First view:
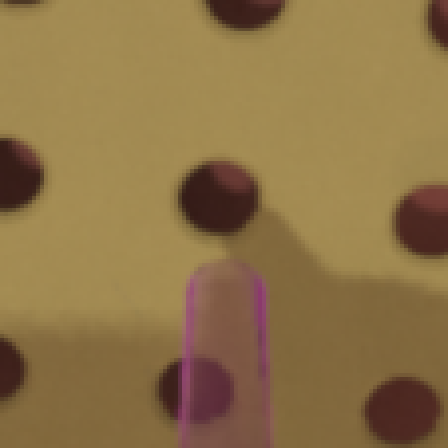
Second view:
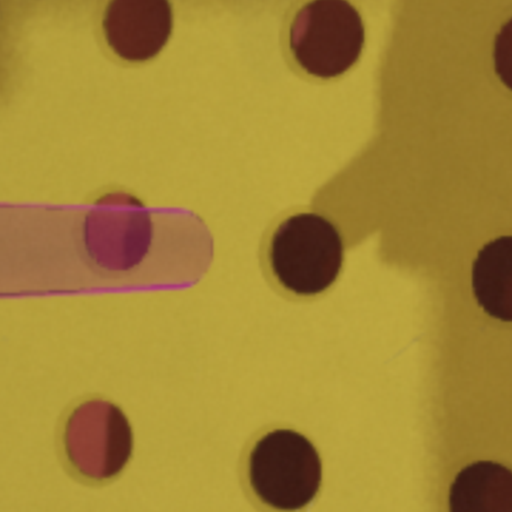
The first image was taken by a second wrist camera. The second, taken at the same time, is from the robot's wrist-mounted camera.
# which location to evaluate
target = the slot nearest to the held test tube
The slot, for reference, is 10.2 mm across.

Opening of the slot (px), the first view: (219, 201)
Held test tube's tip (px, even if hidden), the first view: (225, 291)
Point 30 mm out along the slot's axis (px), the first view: (218, 300)
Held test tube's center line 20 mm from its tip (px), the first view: (225, 371)
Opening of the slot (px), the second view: (302, 254)
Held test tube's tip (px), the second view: (181, 248)
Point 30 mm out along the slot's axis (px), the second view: (168, 256)
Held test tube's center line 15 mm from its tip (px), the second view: (99, 249)
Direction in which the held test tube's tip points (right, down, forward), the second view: [0.30, 0.01, 0.95]
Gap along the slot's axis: 28 mm
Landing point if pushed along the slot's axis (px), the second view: (302, 247)
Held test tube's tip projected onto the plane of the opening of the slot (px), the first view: (225, 201)

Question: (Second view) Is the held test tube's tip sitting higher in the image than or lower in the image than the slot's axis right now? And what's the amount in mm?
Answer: 1 mm higher

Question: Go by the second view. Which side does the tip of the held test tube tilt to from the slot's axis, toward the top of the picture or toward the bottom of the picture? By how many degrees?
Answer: 0°
